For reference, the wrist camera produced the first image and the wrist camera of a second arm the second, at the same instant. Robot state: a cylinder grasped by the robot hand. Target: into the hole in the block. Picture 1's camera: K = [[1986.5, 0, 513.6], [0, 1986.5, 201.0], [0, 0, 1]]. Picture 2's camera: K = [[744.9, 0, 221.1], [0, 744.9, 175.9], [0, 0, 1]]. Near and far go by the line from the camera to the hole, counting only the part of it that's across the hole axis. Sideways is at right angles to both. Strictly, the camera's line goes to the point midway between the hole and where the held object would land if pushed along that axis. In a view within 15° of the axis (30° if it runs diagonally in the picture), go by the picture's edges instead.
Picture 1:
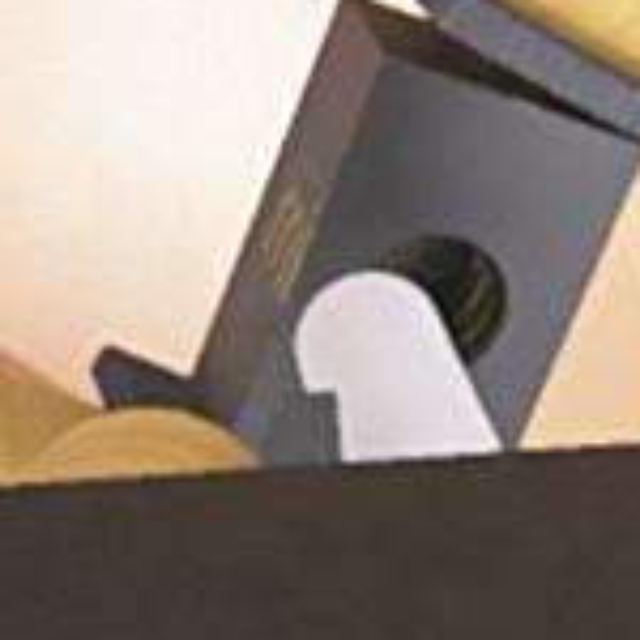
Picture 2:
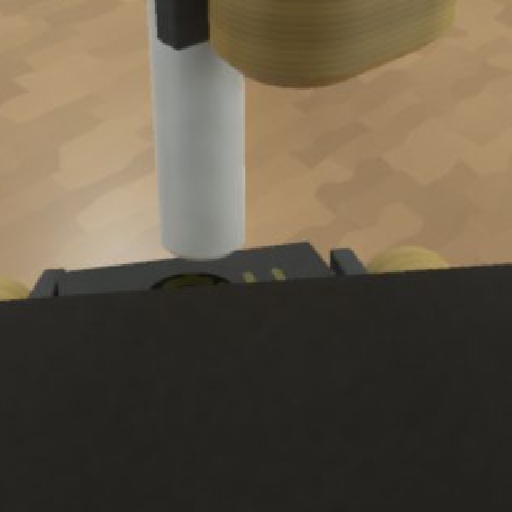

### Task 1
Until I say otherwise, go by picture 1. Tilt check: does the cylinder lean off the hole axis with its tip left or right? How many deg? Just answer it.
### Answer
0 degrees
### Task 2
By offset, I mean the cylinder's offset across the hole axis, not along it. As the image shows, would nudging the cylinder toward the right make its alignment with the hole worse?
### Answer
No
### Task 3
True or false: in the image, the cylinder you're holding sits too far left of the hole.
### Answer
True
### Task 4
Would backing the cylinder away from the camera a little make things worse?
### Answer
No
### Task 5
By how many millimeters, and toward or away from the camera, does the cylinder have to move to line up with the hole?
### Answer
3.4 mm away from the camera.
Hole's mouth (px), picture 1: [432, 306]
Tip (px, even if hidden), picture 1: [366, 336]
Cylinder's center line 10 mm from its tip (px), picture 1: [398, 419]
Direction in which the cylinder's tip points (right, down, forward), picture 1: [-0.22, -0.33, 0.92]
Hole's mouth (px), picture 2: [192, 293]
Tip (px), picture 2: [202, 244]
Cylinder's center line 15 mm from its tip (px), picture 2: [197, 72]
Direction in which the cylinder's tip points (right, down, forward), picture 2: [0.02, 0.94, 0.34]
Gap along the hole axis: 7.4 mm
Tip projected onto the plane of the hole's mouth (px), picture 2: [205, 320]
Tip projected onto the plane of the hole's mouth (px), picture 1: [345, 283]
